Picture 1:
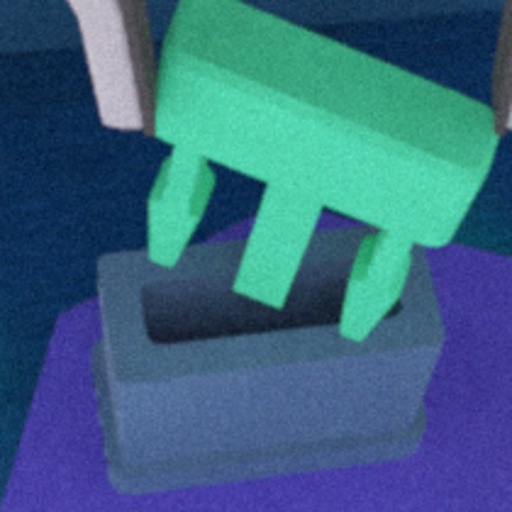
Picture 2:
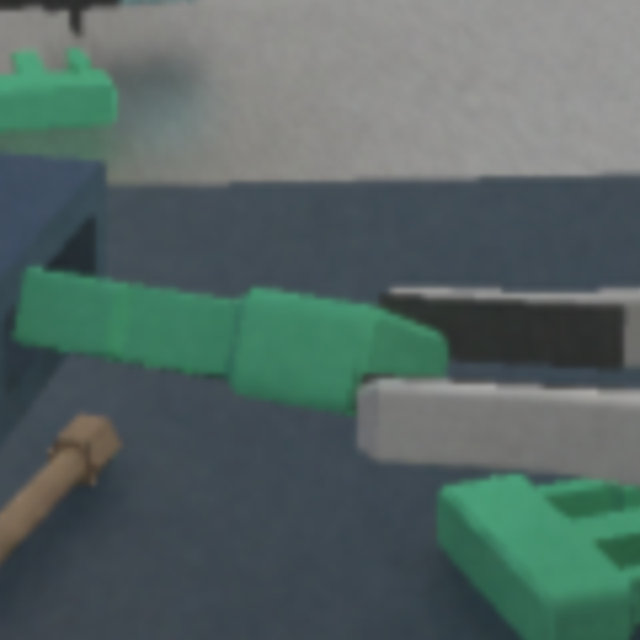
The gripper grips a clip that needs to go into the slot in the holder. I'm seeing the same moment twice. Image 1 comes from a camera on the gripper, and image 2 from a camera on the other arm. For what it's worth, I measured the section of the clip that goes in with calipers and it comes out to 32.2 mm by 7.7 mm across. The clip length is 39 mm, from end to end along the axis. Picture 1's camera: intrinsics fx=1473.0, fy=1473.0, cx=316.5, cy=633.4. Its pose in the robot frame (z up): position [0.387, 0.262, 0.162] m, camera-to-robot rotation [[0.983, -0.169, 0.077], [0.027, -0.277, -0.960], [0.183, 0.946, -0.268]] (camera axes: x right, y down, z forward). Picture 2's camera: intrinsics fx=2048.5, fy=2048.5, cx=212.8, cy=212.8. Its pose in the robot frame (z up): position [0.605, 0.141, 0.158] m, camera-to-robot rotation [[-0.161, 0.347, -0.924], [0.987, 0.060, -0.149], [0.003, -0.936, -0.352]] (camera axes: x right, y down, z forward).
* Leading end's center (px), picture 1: (264, 276)
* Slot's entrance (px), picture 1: (272, 300)
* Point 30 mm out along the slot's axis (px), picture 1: (290, 162)
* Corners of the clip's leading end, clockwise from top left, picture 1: (167, 210), (377, 294), (361, 342), (148, 258)
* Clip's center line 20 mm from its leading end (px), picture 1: (299, 184)
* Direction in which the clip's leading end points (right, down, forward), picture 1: [-0.23, 0.31, 0.92]
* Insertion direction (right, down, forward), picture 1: [-0.10, 0.29, 0.95]
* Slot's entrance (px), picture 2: (52, 298)
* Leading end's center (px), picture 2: (72, 317)
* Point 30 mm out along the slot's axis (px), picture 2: (319, 325)
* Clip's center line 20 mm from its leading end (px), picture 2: (241, 345)
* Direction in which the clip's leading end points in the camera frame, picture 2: [-0.93, -0.13, 0.34]
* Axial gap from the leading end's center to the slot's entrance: 2 mm
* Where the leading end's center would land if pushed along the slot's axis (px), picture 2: (54, 315)
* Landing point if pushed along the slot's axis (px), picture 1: (263, 285)
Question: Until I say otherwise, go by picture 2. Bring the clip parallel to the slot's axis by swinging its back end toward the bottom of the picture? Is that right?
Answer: No
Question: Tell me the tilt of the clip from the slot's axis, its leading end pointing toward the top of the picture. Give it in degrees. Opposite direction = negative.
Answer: 3
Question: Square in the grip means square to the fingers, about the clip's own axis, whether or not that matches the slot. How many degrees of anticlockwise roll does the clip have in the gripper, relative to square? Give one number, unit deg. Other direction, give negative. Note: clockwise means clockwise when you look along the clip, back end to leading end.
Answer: -17
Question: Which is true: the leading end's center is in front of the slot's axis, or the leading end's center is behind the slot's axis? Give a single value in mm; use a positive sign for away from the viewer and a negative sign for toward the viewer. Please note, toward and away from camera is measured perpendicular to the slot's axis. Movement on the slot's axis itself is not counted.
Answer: 2
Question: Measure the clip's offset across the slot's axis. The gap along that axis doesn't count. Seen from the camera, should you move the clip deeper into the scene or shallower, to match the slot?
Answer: Shallower
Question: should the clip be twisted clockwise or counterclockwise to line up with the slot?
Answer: counterclockwise
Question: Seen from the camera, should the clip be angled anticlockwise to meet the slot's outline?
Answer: Yes
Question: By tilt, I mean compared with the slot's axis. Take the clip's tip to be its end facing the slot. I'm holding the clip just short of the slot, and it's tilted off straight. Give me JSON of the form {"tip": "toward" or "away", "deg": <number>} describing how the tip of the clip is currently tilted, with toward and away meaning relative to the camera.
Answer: {"tip": "away", "deg": 7}
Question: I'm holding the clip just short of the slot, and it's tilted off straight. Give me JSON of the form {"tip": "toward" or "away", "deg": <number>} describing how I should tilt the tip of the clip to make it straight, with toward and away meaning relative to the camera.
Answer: {"tip": "toward", "deg": 7}
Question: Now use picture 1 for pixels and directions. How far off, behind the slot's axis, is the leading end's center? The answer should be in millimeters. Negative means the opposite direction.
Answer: 2
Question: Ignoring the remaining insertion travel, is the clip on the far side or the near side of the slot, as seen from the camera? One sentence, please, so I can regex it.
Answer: It is on the far side.
